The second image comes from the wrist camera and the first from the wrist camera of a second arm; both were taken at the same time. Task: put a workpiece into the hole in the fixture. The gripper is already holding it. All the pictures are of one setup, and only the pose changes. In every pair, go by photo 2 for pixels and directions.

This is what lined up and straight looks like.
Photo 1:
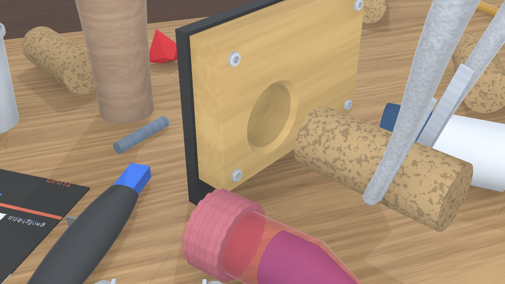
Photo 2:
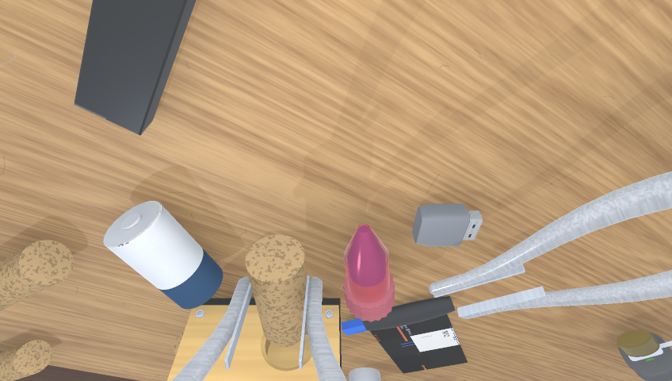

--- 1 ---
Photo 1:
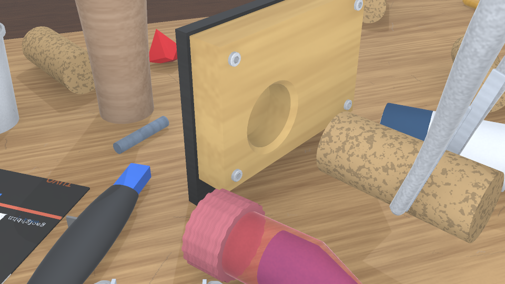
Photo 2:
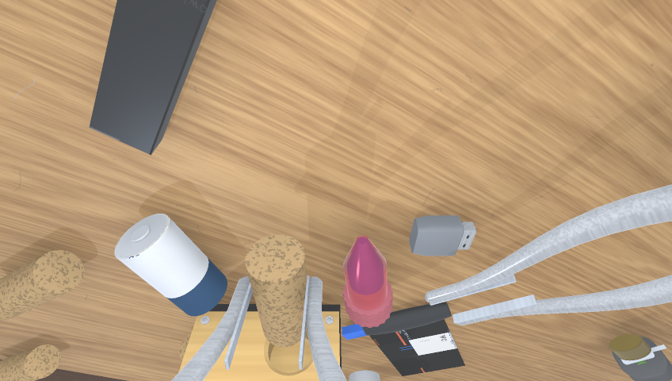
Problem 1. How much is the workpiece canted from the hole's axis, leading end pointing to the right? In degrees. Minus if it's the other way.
0
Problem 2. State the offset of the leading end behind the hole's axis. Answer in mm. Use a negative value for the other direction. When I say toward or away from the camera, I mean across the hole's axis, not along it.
-1
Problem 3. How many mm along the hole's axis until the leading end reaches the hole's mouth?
27 mm

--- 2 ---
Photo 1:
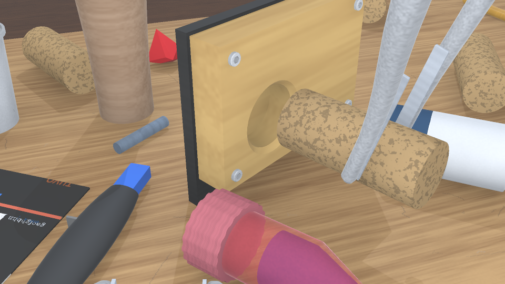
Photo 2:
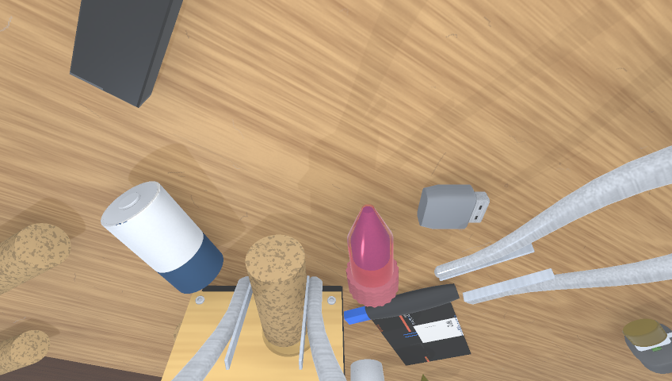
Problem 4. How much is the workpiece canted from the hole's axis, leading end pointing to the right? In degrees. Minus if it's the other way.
0
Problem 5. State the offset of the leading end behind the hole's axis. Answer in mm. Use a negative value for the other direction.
-3
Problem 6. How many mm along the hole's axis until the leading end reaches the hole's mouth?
10 mm

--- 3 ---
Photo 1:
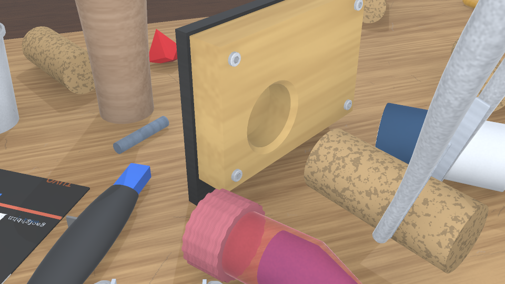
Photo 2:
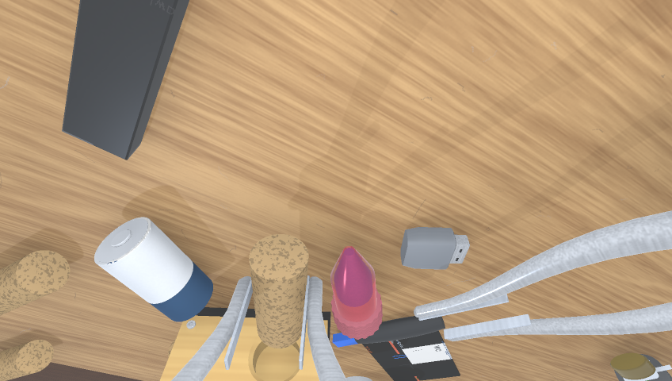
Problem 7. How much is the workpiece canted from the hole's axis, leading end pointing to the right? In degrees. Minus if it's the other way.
-5
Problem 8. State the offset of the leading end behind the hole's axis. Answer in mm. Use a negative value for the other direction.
+2
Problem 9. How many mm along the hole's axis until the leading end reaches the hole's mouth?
27 mm

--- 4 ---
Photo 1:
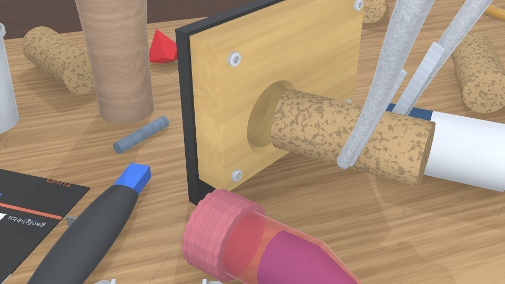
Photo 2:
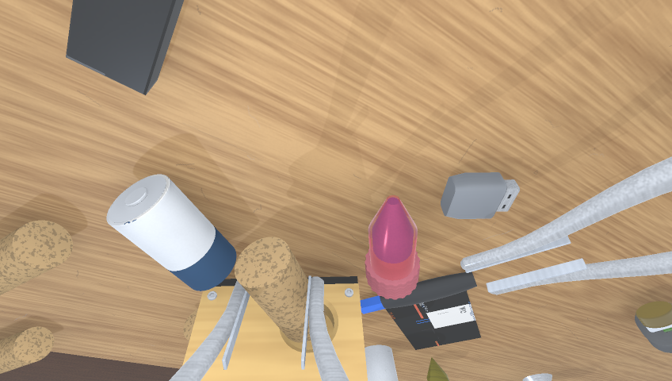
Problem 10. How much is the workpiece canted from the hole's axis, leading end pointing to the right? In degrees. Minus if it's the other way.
+15
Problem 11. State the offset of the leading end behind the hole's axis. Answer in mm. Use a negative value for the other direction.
0
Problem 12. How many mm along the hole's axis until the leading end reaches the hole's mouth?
3 mm
